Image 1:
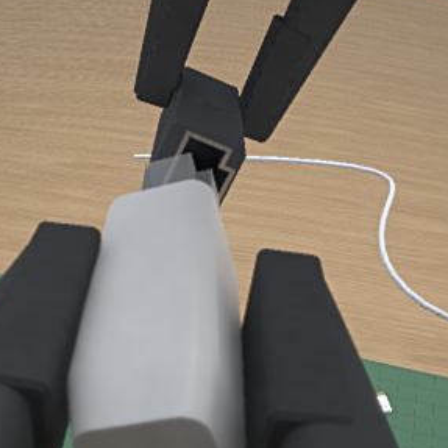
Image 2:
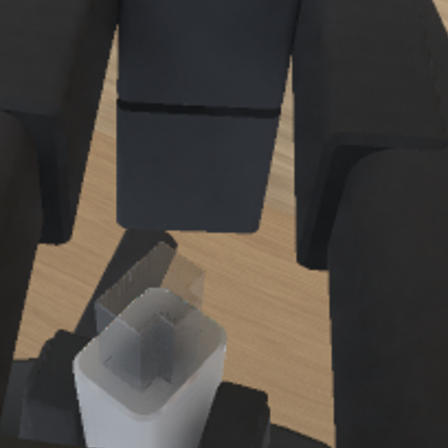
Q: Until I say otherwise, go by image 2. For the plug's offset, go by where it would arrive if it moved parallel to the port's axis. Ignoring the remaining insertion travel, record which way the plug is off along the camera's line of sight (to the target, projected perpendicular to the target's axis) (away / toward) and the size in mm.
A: Toward, 3.3 mm

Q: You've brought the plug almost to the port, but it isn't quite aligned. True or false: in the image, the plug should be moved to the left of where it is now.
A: False

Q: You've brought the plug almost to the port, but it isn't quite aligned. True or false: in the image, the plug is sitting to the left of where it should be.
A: True
